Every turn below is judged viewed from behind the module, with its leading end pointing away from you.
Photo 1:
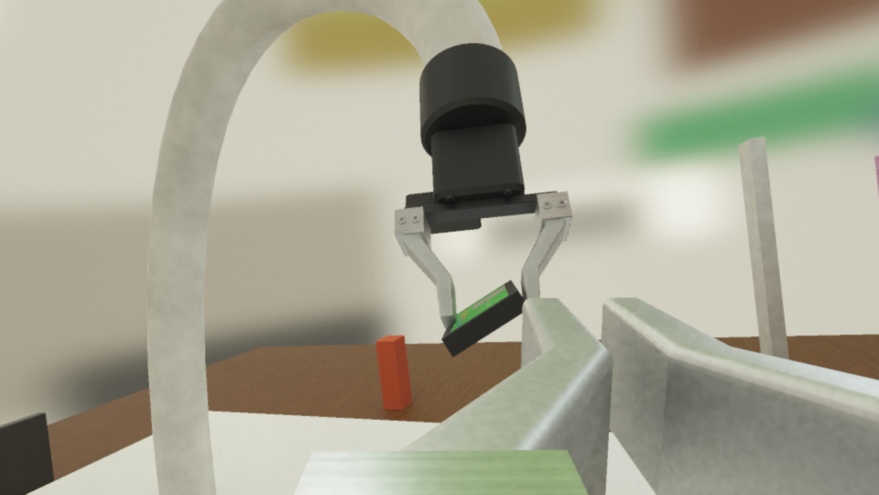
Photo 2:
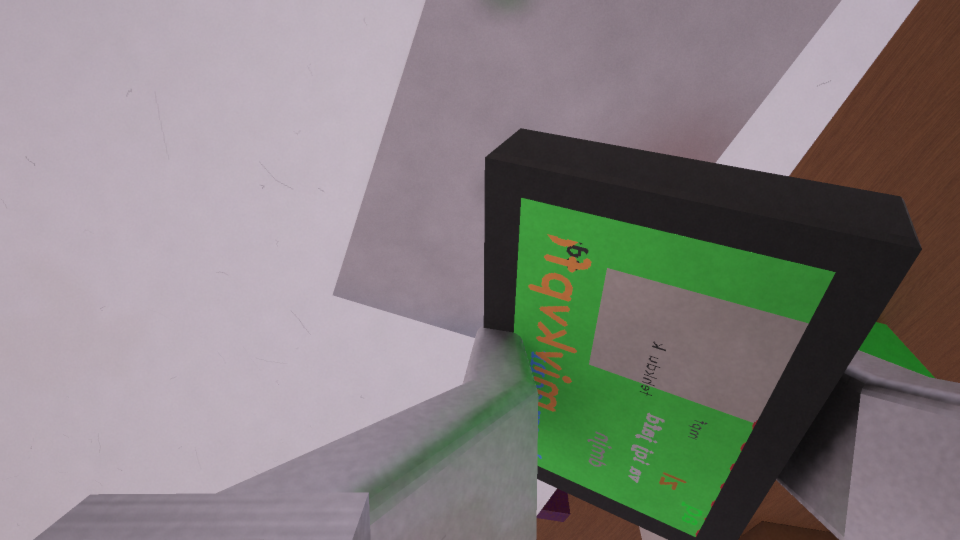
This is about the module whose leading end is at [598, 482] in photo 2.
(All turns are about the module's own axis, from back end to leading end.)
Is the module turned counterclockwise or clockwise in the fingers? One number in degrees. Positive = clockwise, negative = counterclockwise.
+28
